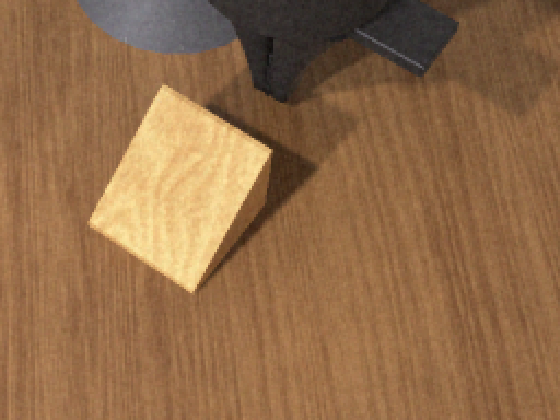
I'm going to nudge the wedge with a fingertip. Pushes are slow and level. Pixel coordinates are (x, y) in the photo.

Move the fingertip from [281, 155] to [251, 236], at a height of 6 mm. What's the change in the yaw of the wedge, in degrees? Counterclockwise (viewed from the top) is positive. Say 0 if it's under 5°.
-45
